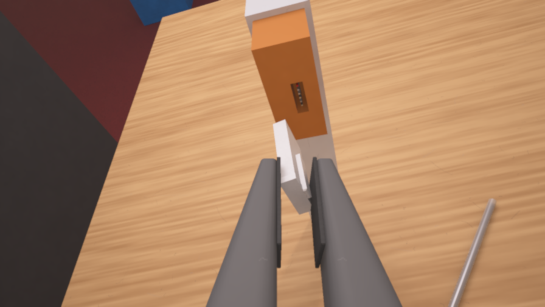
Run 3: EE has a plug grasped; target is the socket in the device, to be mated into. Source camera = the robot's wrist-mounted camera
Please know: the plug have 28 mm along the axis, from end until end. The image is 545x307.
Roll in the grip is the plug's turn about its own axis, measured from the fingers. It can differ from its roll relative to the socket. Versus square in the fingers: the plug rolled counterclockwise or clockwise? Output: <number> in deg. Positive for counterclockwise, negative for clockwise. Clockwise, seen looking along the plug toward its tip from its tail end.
+23

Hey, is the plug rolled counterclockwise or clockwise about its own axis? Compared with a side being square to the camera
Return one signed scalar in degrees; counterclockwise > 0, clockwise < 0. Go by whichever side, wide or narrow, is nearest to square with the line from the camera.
+14

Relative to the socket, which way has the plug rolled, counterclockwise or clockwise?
counterclockwise

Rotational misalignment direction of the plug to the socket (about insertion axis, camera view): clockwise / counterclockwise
counterclockwise

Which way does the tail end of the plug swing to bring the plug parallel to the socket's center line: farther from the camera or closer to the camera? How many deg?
farther, 4 deg

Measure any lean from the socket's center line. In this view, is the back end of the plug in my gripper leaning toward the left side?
No

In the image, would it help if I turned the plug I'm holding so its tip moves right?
Yes

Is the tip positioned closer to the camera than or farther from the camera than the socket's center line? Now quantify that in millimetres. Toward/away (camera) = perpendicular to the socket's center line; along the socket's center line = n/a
farther, 0.6 mm

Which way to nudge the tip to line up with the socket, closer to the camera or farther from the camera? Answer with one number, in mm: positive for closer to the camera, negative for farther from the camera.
+0.6
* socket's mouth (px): x=300, y=98
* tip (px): x=286, y=136
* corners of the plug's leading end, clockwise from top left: x=272, y=123, x=285, y=118, x=299, y=147, x=288, y=152
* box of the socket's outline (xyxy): [290, 81, 309, 113]
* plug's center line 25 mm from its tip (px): x=296, y=190
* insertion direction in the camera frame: [-0.03, -0.74, 0.67]
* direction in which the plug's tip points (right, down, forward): [-0.09, -0.68, 0.73]
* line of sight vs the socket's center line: 39 deg
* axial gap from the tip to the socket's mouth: 19.7 mm
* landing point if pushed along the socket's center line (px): x=284, y=101
